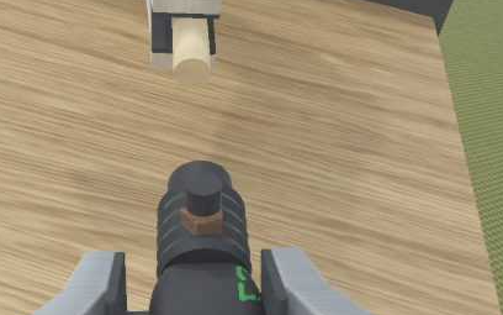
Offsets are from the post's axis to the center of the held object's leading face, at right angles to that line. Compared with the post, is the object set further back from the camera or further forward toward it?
Further forward
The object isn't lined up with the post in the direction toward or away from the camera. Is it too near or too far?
Too near
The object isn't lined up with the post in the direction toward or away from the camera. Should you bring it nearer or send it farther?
Farther
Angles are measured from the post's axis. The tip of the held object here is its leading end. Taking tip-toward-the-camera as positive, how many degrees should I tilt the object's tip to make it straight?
6 degrees
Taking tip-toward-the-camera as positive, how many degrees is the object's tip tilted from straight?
-6 degrees
